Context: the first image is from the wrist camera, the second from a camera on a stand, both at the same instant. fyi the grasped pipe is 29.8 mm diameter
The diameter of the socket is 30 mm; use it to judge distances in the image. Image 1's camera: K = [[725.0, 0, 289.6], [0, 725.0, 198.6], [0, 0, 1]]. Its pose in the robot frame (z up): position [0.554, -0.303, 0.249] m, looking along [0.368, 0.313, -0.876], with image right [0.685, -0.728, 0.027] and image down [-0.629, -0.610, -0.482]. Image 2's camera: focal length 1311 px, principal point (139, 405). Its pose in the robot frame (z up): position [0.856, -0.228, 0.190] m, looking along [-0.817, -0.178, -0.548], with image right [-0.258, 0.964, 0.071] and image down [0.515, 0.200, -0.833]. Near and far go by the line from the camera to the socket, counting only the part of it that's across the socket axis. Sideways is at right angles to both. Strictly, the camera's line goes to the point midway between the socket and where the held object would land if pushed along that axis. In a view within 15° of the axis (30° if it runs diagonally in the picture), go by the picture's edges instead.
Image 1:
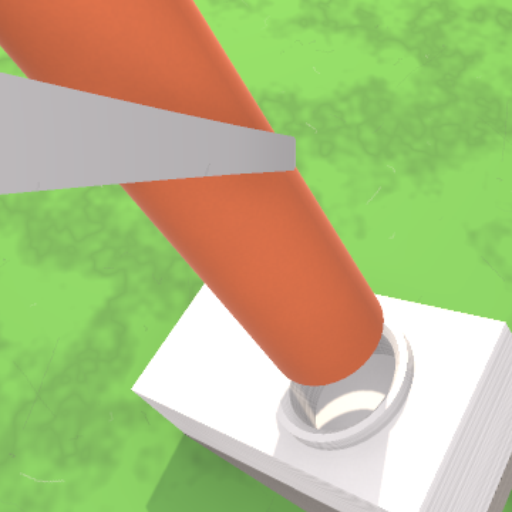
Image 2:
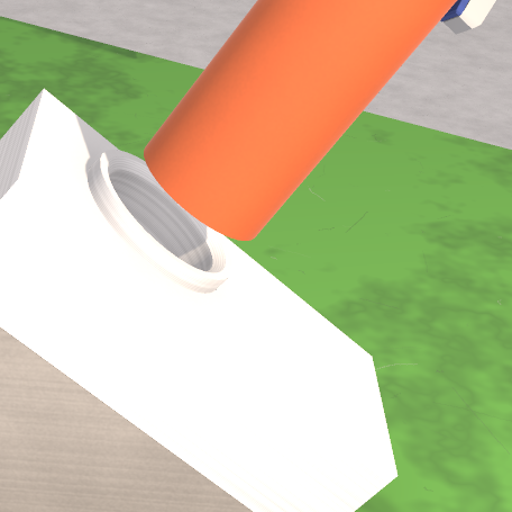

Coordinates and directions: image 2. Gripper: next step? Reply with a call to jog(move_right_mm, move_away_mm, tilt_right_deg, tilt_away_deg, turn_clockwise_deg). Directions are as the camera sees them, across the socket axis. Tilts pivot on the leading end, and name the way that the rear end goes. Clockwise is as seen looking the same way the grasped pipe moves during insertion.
jog(-1.8, 4.7, 5, 2, 0)
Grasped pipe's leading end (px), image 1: (326, 331)
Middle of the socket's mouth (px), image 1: (337, 370)
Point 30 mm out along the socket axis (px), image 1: (277, 302)
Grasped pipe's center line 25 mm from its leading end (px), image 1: (283, 271)
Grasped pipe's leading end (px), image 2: (201, 191)
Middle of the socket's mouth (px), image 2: (167, 213)
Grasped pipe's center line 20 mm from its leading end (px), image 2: (260, 117)
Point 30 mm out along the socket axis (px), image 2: (263, 113)
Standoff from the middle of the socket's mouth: 10 mm
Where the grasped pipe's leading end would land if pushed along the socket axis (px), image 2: (168, 225)
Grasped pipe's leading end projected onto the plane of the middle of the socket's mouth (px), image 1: (345, 353)
